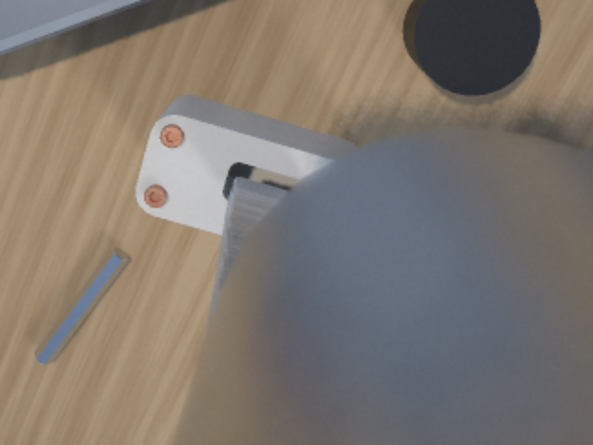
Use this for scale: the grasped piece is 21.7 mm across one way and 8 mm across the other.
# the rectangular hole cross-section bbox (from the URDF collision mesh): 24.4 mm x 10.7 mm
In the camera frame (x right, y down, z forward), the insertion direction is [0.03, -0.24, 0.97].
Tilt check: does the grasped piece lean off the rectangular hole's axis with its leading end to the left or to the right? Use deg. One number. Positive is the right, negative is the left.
0
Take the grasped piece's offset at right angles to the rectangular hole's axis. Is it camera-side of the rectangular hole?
No.
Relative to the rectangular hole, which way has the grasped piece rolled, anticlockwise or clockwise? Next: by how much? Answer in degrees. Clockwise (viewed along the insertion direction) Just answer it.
0°
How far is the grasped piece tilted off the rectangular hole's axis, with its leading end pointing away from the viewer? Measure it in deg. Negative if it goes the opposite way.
0
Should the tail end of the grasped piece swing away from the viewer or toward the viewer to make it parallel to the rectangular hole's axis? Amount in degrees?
0°
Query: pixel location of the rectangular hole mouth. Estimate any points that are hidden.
[271, 192]
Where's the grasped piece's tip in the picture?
[272, 202]
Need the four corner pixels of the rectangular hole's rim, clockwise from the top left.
[231, 159], [323, 186], [311, 224], [220, 198]
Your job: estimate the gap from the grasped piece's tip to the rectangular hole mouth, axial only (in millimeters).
4.2 mm
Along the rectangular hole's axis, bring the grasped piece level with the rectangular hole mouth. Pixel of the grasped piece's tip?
[272, 197]
